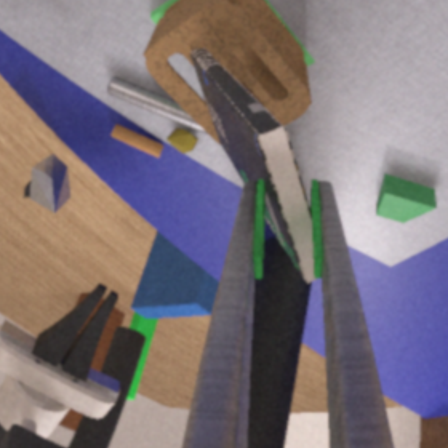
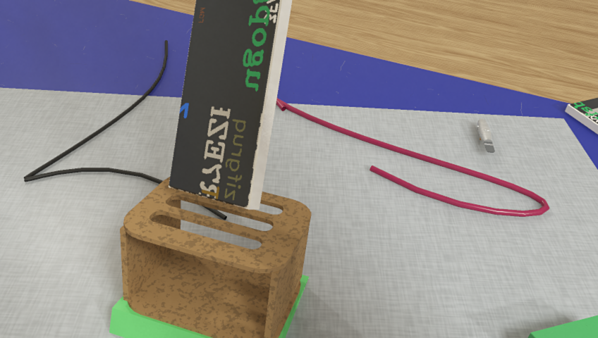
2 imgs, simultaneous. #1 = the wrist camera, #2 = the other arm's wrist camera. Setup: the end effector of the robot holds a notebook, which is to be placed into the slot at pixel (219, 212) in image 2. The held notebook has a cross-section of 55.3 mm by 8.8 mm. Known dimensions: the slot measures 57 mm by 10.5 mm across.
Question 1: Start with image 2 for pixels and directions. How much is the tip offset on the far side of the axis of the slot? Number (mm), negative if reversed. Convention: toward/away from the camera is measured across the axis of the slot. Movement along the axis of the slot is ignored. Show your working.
Image 2: tip at [210, 197], slot at [219, 212]
Image 1: tip at [213, 97], slot at [228, 78]
Let g be the gap along the axis, d the offset away from image 2's camera, and s the offset to the right in image 2
s ≈ -4.4 mm
In image 2 it looks 7.1 mm out along the axis: 0.83 g + 0.55 d + 0.01 s = 7.1
In image 1 it looks 10.9 mm out along the axis: 0.54 g - 0.78 d + 0.32 s = 10.9
Solving: g = 13.1 mm, d = -6.7 mm
Answer: -6.7
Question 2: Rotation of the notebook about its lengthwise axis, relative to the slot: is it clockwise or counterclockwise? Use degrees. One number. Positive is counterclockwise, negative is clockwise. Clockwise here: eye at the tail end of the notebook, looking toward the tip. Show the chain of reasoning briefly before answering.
Across its tip, its midline runs from [173, 187] to [253, 209]
Matched to the slot, that would run from [159, 187] to [264, 207]
So it's rolled about 23° clockwise
Answer: -23
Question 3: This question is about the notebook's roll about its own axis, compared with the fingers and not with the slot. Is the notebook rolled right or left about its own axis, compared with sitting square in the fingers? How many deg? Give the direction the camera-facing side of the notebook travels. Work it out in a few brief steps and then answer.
Across its tip, its midline runs from [173, 187] to [253, 209]
Square in the fingers, that would run from [185, 187] to [241, 208]
So it's rolled about 15° right
Answer: Right, 15°
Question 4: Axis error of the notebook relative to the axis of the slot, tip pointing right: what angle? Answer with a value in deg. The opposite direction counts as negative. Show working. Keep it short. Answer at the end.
Tip at [210, 197]
50 mm back along its center line: [226, 93]
If it were straight, that would be at [215, 99]
The difference has a component of 11.1 px right
At about 2.23 px/mm, that's 11.1 / 2.23 = 5.0 mm
Its tail end leans asin(5.0 / 50) = 6° that way, so its tip points left
Answer: -6
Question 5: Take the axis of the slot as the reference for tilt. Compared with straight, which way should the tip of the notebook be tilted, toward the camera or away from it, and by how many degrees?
Away from the camera, 24°
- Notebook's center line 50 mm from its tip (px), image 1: [235, 129]
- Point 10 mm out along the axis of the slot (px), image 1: [227, 88]
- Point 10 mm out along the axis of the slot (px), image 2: [219, 195]
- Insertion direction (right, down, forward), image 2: [-0.11, 0.87, 0.47]
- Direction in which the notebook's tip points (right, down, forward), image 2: [-0.16, 0.99, 0.06]
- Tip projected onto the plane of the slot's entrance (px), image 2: [209, 220]
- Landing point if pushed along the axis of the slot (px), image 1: [215, 83]
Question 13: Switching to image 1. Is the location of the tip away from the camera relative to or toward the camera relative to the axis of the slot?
Away
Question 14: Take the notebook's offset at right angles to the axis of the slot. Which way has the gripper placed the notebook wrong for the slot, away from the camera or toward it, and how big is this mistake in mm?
Away from the camera, 4.8 mm.
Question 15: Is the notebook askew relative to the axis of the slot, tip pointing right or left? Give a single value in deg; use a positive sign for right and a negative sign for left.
-14
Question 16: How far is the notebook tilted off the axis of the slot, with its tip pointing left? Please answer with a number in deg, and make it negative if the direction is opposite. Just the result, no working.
14
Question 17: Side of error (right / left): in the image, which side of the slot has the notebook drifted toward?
Left
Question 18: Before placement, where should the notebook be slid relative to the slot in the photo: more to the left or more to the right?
It should be slid more to the right.
